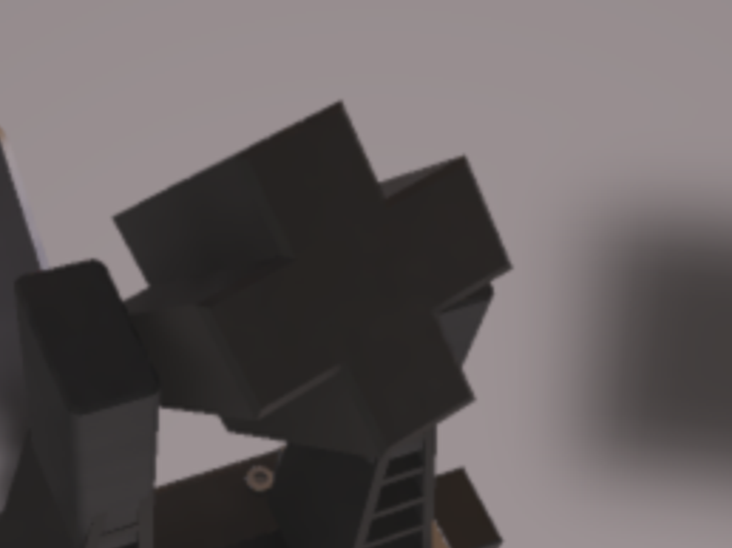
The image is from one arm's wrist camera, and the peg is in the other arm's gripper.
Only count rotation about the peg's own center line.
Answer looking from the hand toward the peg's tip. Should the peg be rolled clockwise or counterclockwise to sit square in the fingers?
counterclockwise
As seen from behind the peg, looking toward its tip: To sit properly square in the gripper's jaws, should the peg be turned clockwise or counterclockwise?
counterclockwise
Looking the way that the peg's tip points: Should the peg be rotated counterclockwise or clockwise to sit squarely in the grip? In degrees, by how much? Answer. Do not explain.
counterclockwise, 13°
